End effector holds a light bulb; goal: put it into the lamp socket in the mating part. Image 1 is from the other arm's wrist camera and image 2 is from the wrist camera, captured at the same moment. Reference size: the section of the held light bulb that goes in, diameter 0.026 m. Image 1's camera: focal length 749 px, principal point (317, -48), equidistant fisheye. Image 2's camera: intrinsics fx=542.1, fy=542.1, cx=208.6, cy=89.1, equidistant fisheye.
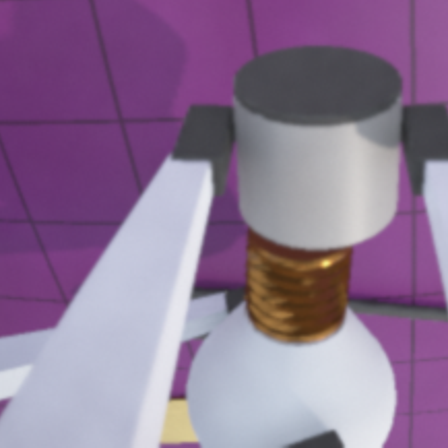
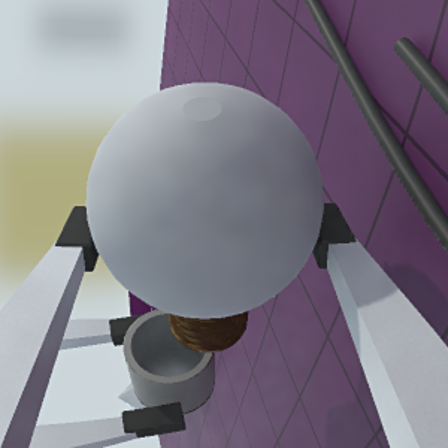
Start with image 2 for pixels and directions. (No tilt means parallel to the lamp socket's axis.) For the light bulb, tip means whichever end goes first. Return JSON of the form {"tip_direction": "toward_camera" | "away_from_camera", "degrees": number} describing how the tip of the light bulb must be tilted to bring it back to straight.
{"tip_direction": "toward_camera", "degrees": 3.5}

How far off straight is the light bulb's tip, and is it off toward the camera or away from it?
3.5°, away from the camera

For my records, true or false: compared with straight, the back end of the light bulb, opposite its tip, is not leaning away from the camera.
True

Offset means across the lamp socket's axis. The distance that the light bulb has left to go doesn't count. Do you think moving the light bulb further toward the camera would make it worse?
Yes

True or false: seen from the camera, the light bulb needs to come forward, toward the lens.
False

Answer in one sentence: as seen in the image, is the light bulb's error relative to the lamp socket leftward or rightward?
Its error is rightward.
